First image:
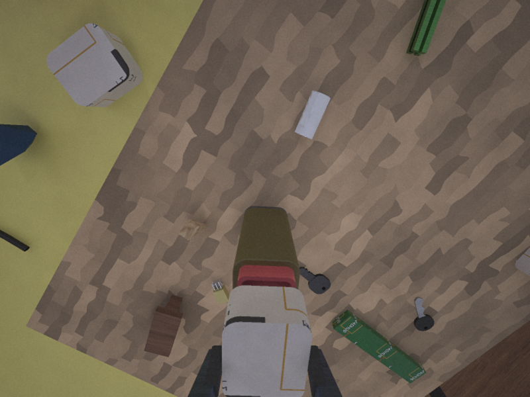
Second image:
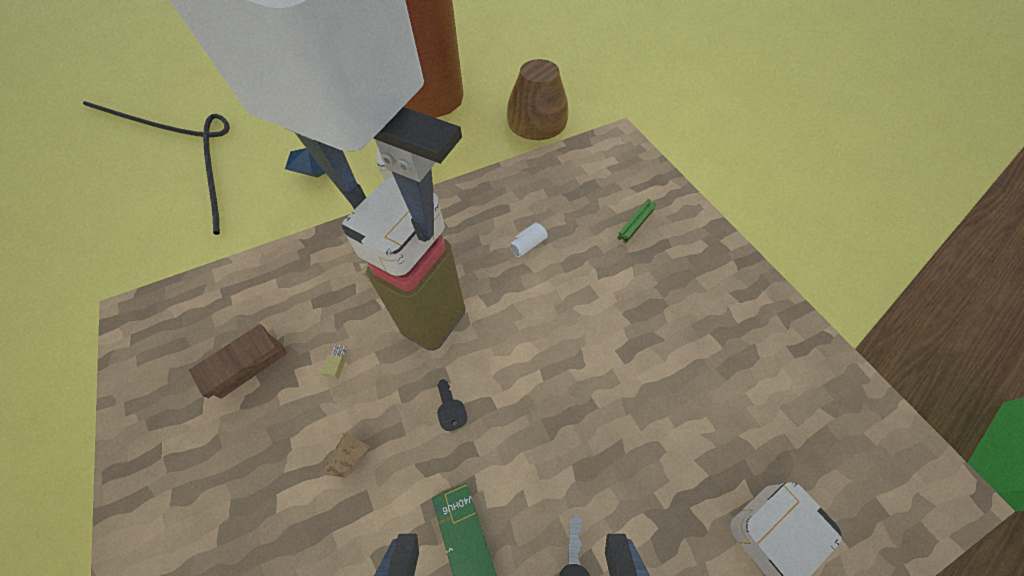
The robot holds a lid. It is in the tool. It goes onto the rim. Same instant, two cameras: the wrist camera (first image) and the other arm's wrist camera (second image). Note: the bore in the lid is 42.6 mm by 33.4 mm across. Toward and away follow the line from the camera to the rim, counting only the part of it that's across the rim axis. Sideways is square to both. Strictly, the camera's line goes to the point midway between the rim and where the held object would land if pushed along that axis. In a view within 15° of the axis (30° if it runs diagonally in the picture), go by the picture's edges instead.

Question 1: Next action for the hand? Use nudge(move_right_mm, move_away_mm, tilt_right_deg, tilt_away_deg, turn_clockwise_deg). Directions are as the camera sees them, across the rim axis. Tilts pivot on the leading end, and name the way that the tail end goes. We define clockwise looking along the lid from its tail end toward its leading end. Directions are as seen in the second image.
nudge(0.0, -0.2, 0, 0, 0)
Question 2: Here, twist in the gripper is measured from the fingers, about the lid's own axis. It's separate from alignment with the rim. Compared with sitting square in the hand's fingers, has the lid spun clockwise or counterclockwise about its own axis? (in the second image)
Clockwise
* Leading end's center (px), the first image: [264, 322]
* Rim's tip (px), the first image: [265, 307]
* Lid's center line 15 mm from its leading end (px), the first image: [265, 348]
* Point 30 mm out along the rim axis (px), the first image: [265, 356]
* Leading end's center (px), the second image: [401, 237]
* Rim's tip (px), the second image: [405, 248]
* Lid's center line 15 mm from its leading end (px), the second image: [394, 221]
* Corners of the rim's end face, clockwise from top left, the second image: [405, 216], [445, 236], [405, 284], [363, 262]
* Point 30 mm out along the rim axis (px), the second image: [393, 217]
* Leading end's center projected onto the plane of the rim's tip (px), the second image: [405, 248]
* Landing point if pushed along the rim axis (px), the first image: [264, 307]
